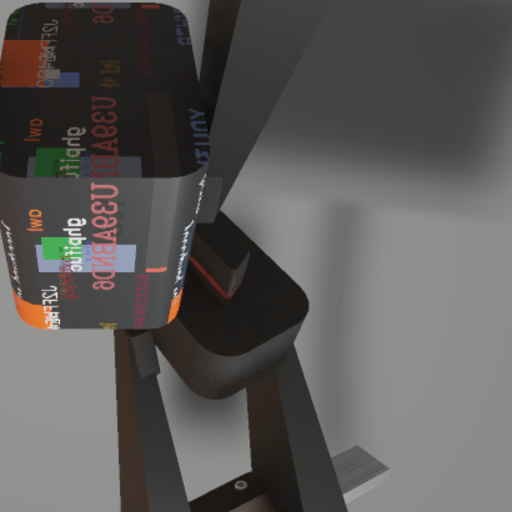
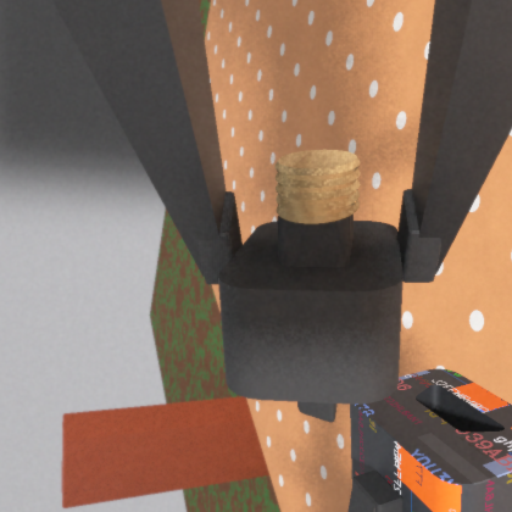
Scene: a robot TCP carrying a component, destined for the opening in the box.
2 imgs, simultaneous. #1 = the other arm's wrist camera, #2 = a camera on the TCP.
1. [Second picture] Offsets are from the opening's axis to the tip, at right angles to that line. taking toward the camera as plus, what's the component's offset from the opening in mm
+12 mm
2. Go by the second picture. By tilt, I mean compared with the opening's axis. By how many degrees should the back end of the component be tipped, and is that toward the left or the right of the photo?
2°, toward the left.
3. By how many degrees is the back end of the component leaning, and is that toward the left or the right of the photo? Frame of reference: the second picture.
2°, toward the right.
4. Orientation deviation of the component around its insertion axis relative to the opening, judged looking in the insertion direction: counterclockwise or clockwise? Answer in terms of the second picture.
clockwise
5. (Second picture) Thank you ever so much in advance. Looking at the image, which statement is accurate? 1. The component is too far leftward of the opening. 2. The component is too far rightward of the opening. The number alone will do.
1
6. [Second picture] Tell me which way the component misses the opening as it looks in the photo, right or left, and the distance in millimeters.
Left, 33 millimeters
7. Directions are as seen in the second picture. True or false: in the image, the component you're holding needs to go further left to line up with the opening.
False
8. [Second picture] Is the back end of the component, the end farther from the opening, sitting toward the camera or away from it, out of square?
Toward the camera
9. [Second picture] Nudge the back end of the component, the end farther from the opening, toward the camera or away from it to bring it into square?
Away from it
